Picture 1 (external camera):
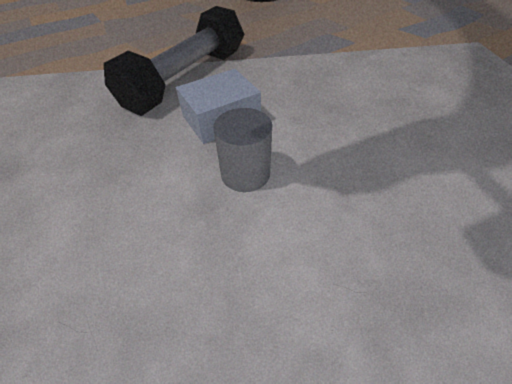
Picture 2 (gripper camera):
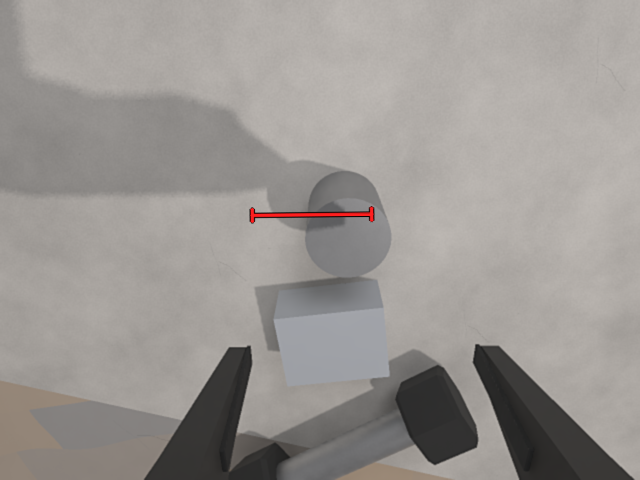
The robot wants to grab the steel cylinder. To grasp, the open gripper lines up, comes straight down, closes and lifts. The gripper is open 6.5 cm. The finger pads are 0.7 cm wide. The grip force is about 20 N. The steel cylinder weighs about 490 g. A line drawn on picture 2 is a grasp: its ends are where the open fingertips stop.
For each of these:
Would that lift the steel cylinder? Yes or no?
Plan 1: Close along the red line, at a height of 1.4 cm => No
